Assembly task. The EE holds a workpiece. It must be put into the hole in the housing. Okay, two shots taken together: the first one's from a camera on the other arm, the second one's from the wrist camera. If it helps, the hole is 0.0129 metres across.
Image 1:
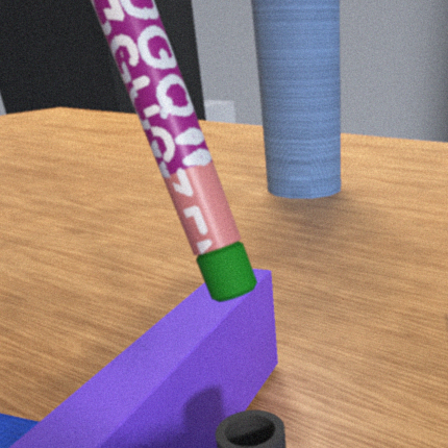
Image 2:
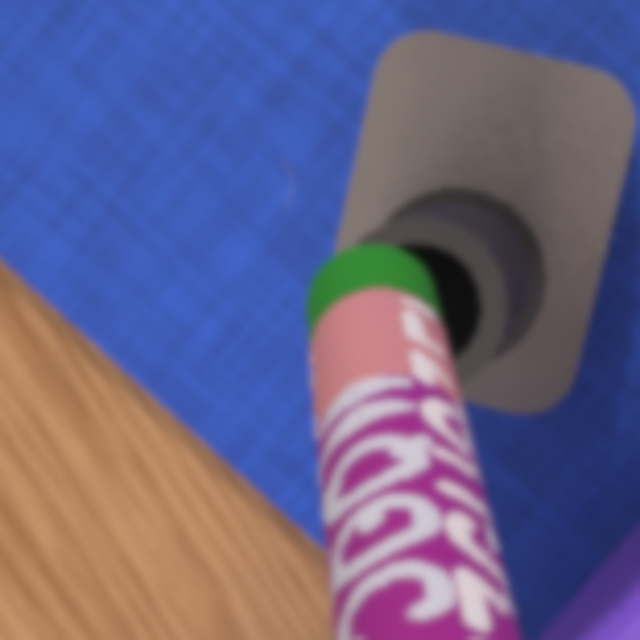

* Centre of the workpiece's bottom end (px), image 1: [236, 294]
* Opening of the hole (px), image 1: [250, 430]
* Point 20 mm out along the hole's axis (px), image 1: [242, 363]
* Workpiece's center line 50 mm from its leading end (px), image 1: [135, 32]
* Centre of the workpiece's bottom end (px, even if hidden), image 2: [370, 300]
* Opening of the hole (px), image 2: [418, 307]
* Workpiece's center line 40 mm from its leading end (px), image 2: [411, 547]
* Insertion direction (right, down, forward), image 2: [0.09, -0.14, 0.99]
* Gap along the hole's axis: 39.4 mm
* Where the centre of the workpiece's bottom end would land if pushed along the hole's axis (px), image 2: [423, 268]
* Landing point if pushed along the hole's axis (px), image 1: [252, 439]

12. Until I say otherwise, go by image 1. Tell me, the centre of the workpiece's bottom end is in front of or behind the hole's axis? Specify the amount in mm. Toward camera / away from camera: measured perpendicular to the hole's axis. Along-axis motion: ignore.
In front, 3.9 mm

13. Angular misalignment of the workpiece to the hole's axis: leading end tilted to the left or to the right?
Right

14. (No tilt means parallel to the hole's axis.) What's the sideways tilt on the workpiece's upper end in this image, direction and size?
Left, 15°

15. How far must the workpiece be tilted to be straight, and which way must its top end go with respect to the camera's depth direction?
15 degrees, top end toward the camera

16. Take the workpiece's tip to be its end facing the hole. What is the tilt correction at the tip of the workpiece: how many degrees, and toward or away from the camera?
15° away from the camera

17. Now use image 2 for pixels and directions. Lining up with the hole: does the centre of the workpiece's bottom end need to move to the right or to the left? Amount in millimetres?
Left, 0.6 mm
